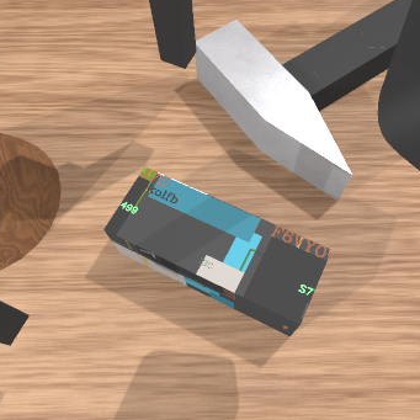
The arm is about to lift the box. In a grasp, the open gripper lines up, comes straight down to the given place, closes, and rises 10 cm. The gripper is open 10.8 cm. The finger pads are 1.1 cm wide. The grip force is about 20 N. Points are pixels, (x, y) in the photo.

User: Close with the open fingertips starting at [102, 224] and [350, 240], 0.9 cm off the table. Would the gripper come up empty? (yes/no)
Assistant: yes
